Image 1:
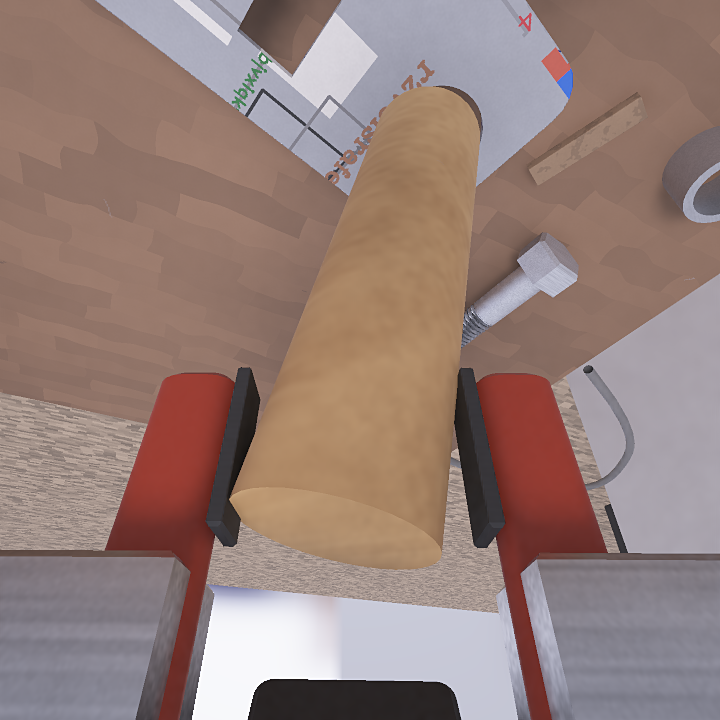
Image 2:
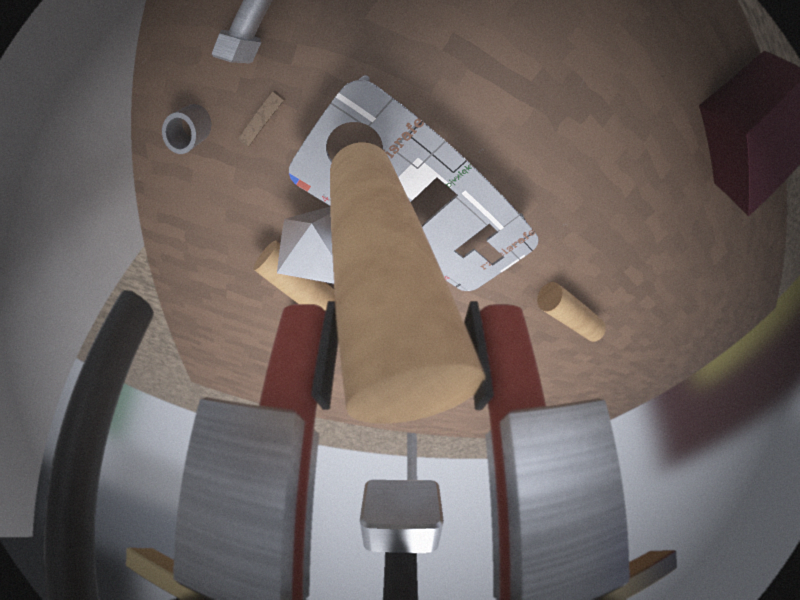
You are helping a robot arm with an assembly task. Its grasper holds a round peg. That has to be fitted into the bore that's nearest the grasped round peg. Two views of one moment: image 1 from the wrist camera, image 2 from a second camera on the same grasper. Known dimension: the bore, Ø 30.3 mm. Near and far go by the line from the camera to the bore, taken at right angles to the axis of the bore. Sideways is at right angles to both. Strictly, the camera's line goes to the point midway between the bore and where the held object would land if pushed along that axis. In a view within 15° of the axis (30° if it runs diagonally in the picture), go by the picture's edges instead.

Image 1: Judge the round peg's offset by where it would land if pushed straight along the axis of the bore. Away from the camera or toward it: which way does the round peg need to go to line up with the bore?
away

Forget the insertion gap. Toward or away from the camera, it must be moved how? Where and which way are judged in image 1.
Away from the camera

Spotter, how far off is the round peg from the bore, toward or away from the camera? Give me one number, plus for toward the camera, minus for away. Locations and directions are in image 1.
+7.5 mm

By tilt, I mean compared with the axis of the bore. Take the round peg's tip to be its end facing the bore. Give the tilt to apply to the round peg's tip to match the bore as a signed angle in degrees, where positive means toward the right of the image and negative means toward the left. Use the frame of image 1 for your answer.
-11°

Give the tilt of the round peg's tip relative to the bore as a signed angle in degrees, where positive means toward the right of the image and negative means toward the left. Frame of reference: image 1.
+11°

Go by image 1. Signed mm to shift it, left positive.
-2.8 mm

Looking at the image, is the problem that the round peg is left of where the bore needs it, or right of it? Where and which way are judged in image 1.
It's left of it.

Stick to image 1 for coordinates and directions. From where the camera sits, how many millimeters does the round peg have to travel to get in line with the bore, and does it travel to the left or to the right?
2.8 mm, to the right
